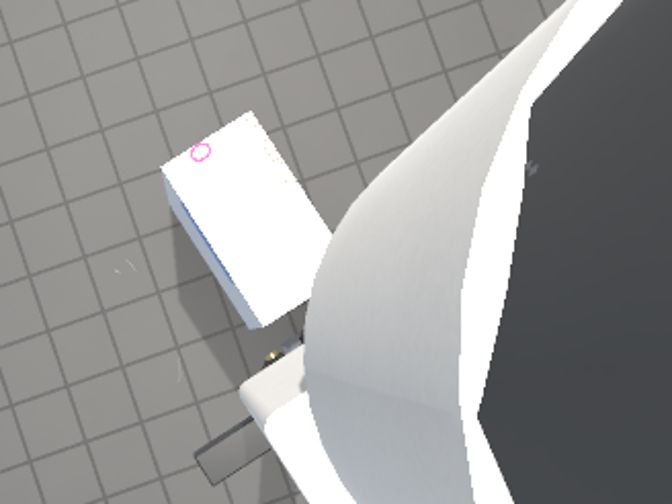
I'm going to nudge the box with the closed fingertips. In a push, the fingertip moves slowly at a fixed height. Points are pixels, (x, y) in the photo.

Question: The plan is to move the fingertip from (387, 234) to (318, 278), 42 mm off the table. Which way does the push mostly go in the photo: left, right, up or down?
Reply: left

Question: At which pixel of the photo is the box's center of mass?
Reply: (250, 233)

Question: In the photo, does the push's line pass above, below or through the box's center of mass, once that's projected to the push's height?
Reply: Below it

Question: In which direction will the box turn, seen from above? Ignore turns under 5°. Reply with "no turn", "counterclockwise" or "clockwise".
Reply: clockwise
